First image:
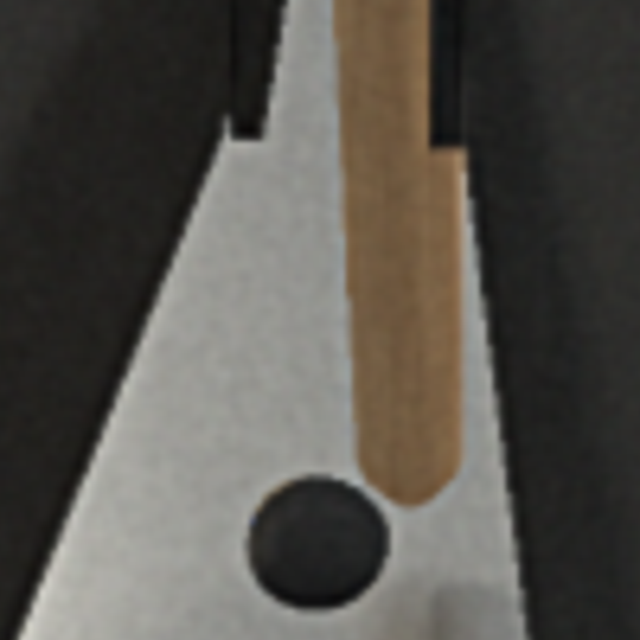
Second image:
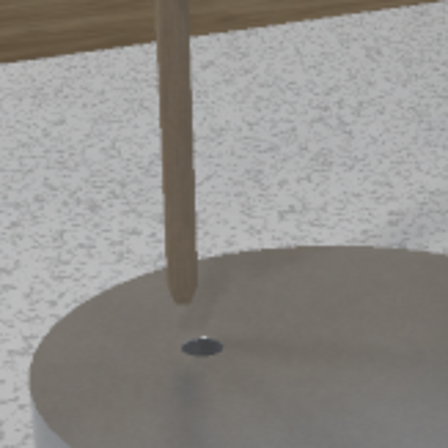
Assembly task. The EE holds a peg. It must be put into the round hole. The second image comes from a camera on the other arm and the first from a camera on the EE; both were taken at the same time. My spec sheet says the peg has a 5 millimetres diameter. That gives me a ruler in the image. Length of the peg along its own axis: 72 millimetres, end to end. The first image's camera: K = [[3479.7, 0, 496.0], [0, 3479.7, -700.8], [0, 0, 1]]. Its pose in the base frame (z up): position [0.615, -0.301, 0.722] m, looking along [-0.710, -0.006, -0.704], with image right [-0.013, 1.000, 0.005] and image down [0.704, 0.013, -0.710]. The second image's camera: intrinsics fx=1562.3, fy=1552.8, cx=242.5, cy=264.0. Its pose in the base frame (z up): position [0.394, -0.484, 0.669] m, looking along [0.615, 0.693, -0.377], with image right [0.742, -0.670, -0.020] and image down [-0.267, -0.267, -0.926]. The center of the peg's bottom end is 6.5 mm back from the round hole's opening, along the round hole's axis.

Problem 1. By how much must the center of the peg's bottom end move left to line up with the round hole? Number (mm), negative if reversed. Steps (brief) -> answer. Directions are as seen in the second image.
Tip at (183, 301), round hole at (202, 346)
Gap along the axis ≈ 6.5 mm
Pushed straight in, it lands at (184, 338)
Its miss has a component of 17.6 px left
Scale that way ≈ 6.22 px/mm
Offset = 17.6 / 6.22 = 2.8 mm
Answer: -2.8
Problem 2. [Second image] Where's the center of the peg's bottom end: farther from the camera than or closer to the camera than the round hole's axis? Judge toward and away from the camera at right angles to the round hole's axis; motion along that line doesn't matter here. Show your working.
The second image: tip at (183, 301), round hole at (202, 346)
The first image: tip at (410, 479), round hole at (317, 541)
Let g be the gap along the axis, d the offset away from the second image's camera, and s the offset to the right in the second image
s ≈ -2.8 mm
In the second image it looks 7.4 mm out along the axis: 0.91 g + 0.42 d = 7.4
In the first image it looks 2.3 mm out along the axis: 0.43 g - 0.65 d - 0.62 s = 2.3
Solving: g = 6.5 mm, d = 3.5 mm
Answer: farther
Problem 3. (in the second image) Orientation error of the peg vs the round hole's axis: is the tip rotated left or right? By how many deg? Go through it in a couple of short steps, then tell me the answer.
Tip at (183, 301)
30 mm back along its center line: (176, 122)
If it were straight, that would be at (176, 122)
The difference has a component of 0.0 px right
At about 6.54 px/mm, that's 0.0 / 6.54 = 0.0 mm
Its back end leans asin(0.0 / 30) = 0° that way
Answer: 0°
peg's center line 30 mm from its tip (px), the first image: (401, 129)
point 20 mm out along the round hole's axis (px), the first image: (303, 332)
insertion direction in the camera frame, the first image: [0.00, 0.71, 0.70]
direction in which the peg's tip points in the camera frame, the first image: [0.00, 0.71, 0.70]
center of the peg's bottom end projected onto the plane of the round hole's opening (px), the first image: (412, 544)
